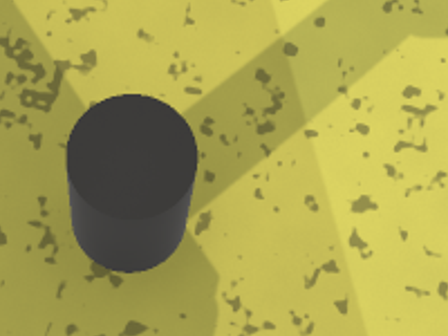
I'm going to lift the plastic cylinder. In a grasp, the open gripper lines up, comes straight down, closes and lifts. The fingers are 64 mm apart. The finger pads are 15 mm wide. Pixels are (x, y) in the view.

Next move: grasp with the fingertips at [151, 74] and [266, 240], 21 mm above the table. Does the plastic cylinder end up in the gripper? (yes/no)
no
